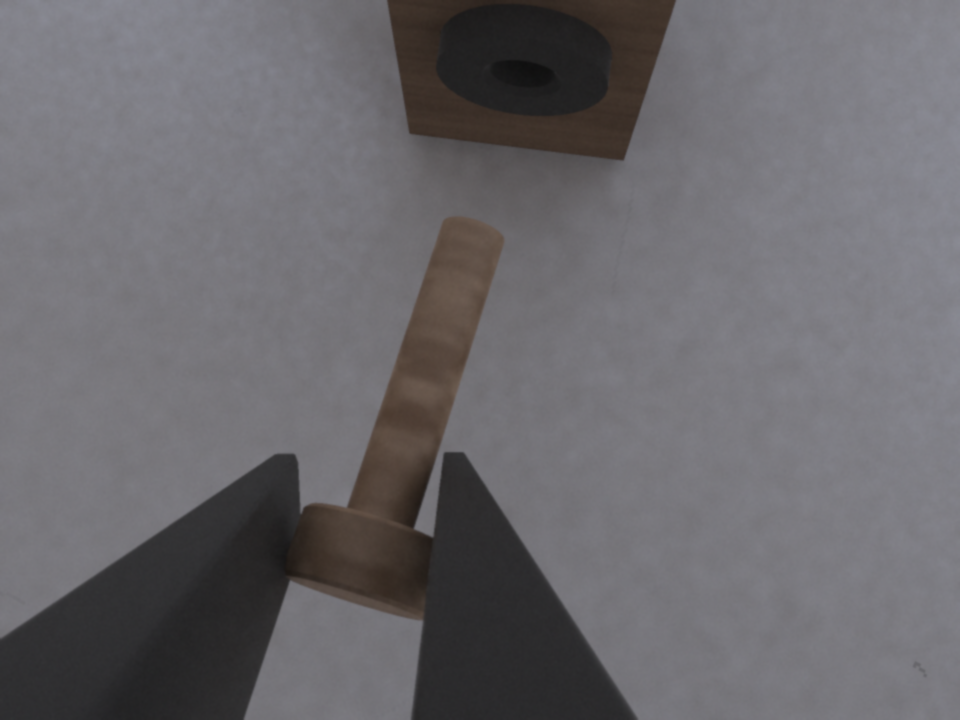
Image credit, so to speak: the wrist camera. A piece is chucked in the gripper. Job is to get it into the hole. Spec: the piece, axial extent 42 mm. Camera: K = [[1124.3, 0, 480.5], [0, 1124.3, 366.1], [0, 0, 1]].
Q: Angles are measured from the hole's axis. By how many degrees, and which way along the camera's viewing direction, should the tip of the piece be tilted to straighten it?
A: 6.0° toward the camera
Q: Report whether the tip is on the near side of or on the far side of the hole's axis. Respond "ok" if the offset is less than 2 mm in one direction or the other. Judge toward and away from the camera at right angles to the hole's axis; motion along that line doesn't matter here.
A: ok
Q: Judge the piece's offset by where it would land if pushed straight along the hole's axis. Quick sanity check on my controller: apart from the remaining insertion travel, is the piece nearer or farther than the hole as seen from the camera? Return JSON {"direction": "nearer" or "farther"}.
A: {"direction": "farther"}
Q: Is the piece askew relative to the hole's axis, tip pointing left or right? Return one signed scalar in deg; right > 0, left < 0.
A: 9.2
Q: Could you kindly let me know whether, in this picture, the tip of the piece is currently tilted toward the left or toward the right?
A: The tip is tilted toward the right.
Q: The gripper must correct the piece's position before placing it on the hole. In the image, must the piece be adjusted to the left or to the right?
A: To the right
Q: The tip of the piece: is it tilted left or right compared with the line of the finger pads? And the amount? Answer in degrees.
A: Right, 17.1°
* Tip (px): (473, 232)
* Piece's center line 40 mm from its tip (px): (361, 577)
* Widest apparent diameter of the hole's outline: 66 px
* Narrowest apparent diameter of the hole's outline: 29 px
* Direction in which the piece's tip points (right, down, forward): [0.28, -0.91, 0.29]
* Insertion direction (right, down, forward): [0.13, -0.97, 0.19]
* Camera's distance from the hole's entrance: 13.3 cm
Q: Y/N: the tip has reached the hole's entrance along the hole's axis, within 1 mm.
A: No
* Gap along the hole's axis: 18.7 mm
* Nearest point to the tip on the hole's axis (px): (500, 233)
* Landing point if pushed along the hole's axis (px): (495, 79)
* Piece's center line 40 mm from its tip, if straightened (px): (422, 592)
